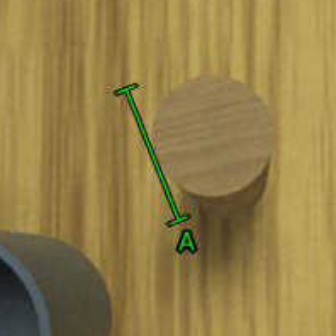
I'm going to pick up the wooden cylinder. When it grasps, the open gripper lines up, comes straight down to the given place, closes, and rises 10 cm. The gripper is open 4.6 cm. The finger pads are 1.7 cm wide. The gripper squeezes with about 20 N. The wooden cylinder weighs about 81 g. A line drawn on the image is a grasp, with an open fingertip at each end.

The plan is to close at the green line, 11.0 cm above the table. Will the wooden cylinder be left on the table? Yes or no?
Yes
